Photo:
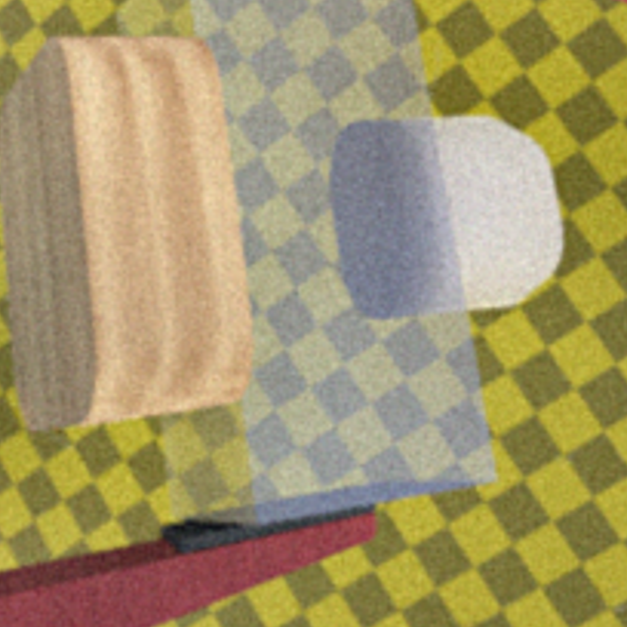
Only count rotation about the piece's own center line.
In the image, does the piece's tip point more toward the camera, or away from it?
away
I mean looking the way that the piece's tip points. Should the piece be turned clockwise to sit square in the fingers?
yes
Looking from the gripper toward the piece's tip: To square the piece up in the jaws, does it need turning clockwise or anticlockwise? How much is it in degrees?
13 degrees clockwise
